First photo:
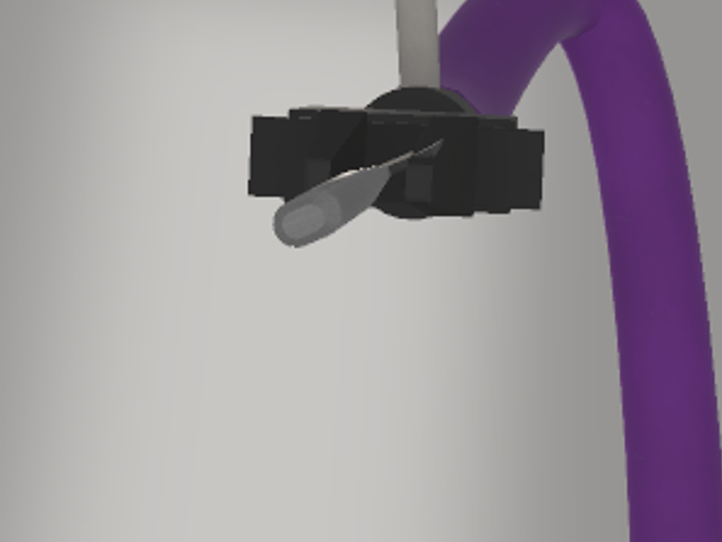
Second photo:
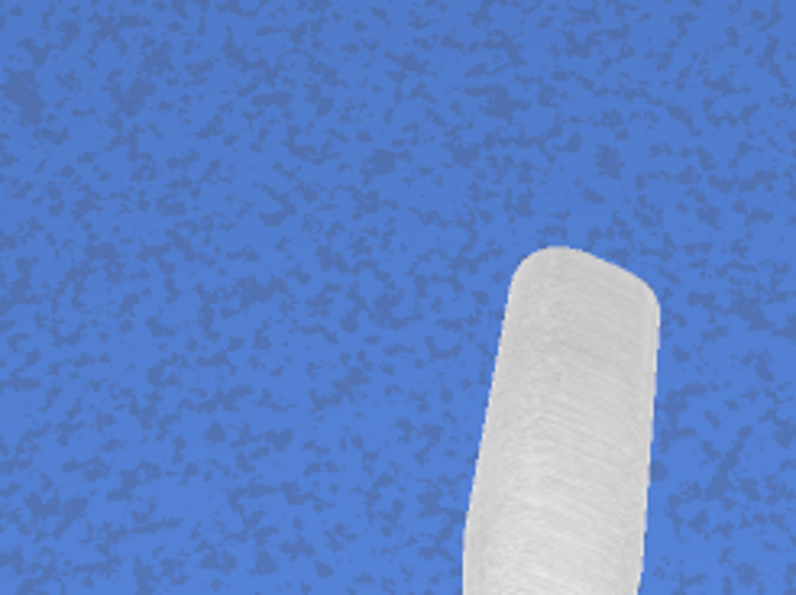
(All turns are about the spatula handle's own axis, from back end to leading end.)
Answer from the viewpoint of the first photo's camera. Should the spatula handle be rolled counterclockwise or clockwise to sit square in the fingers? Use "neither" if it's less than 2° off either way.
clockwise

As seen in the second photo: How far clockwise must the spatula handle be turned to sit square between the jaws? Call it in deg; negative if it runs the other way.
-26.3

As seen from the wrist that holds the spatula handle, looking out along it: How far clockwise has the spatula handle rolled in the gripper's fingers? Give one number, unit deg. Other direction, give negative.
26.3

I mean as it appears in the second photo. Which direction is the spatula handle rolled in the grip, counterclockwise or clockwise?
clockwise
